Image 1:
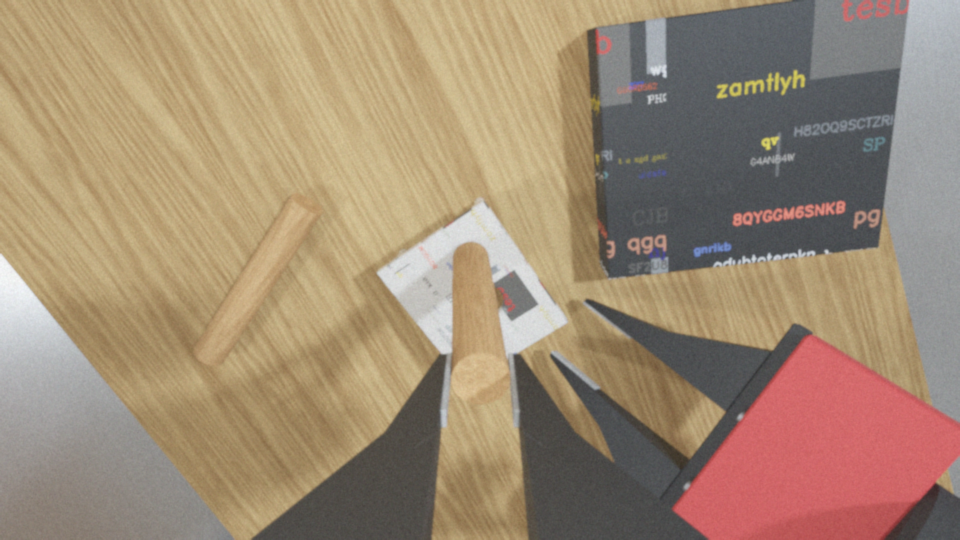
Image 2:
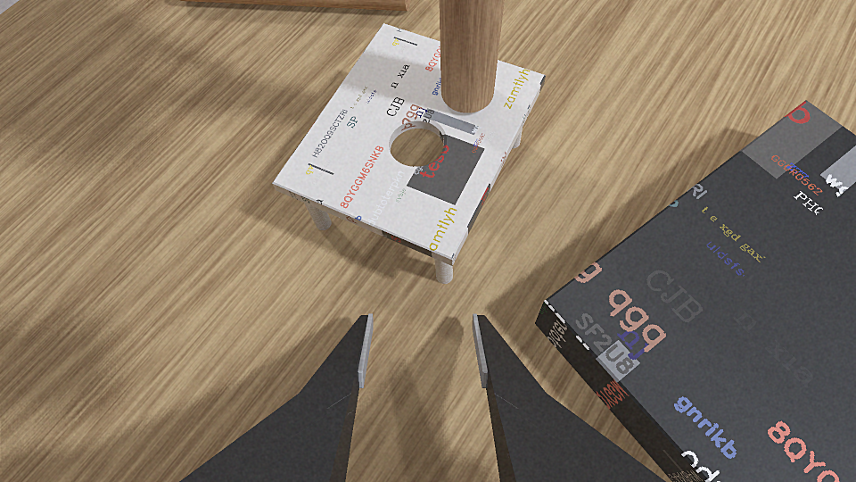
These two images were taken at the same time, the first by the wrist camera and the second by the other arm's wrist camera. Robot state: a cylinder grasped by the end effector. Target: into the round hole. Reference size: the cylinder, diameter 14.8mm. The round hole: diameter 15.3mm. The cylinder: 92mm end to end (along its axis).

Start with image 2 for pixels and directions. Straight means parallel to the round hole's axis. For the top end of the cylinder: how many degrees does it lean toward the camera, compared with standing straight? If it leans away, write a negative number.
+2°
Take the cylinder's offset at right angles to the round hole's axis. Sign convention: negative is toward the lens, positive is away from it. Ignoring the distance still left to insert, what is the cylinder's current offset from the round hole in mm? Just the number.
15
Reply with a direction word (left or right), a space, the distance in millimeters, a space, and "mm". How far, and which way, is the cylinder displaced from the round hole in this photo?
right 15 mm
